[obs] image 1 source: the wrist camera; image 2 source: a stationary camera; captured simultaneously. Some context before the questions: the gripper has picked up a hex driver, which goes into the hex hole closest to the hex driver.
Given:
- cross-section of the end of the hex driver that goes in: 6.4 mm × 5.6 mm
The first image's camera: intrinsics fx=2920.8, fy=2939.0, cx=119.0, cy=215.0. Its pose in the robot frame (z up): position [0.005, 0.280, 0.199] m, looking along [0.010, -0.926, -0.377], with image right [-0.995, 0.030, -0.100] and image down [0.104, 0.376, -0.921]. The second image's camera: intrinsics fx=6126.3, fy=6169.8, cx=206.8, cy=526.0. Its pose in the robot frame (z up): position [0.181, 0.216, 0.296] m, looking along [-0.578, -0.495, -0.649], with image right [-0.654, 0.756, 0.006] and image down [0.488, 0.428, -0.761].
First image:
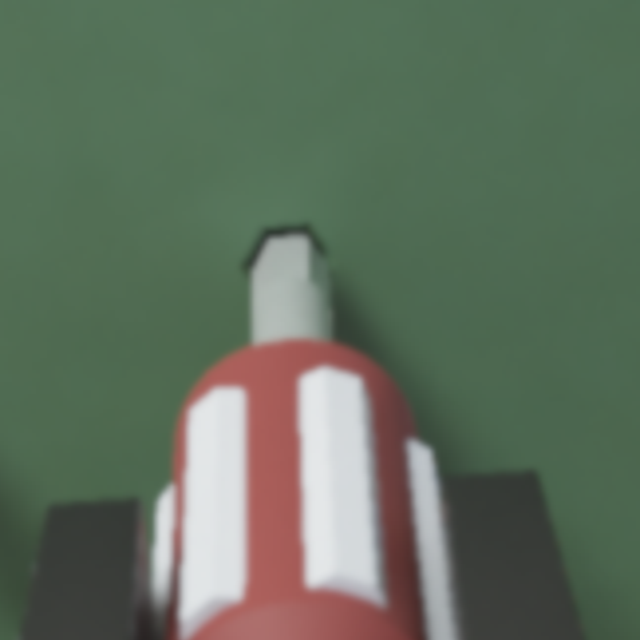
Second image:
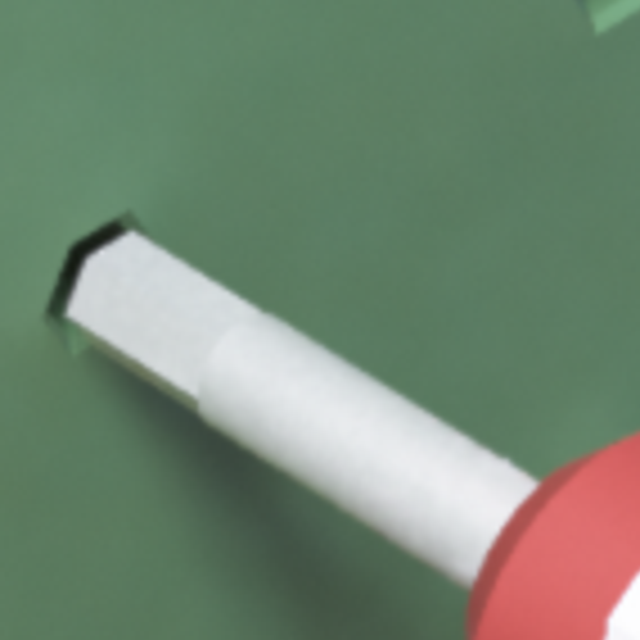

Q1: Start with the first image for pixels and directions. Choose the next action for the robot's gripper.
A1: It's lined up and straight, so push it straight in.
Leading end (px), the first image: (290, 265)
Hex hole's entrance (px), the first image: (288, 264)
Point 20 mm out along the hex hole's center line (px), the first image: (290, 364)
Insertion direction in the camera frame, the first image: [0.05, -0.38, 0.92]
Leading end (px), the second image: (105, 283)
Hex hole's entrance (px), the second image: (100, 283)
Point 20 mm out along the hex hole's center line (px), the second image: (376, 459)
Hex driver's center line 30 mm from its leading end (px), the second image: (528, 552)
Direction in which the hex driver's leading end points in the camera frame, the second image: [-0.71, -0.46, 0.54]
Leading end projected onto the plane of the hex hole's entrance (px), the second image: (103, 282)
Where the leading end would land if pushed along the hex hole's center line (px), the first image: (290, 264)
